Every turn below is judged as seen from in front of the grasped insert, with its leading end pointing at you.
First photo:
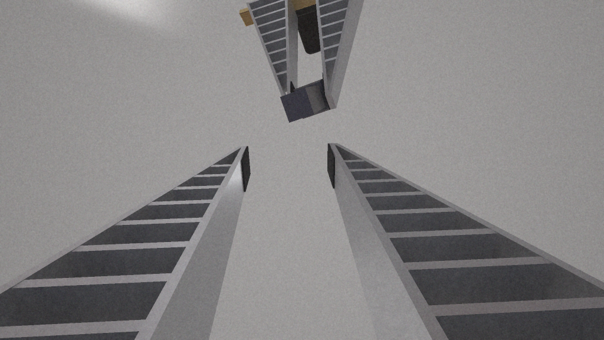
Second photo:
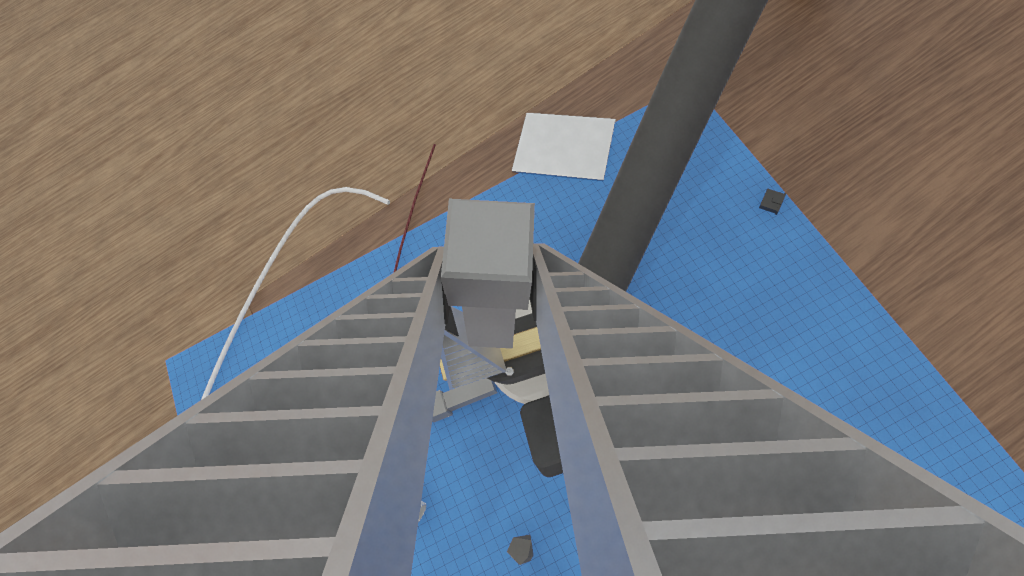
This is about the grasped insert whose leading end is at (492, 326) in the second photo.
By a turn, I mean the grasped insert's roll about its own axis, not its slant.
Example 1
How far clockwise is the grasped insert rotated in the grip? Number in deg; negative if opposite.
-5
